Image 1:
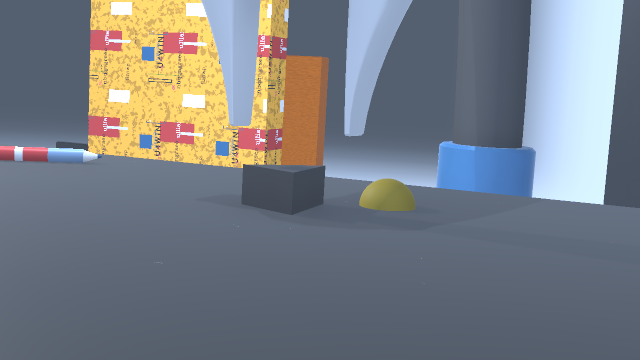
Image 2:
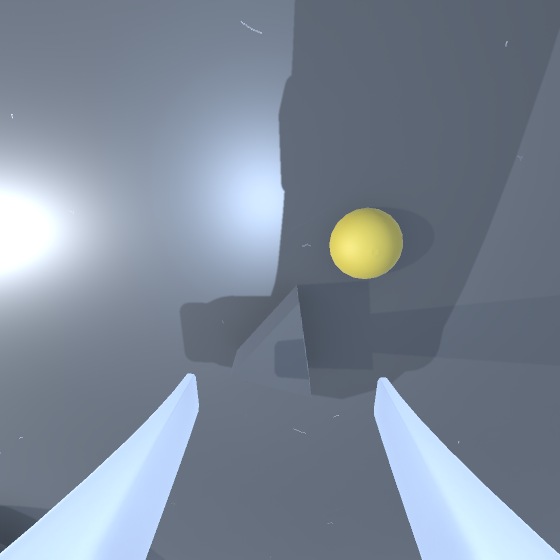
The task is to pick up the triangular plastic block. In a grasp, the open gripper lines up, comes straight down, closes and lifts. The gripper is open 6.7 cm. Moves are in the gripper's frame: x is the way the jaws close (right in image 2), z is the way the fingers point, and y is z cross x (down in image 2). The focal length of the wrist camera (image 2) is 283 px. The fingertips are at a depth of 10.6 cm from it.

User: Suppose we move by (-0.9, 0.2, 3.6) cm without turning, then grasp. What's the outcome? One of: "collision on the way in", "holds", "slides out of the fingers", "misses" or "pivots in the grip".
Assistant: holds

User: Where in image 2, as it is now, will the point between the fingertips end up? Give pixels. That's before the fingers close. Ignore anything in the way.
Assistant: (269, 345)

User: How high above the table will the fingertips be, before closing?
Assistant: 0.6 cm

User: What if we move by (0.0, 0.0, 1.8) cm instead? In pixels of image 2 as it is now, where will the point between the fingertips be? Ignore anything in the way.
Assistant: (286, 364)

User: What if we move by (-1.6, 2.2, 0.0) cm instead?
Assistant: (245, 435)

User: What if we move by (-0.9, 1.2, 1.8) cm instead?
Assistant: (266, 386)

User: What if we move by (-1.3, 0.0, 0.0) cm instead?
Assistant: (252, 392)

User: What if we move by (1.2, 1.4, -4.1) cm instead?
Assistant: (330, 554)
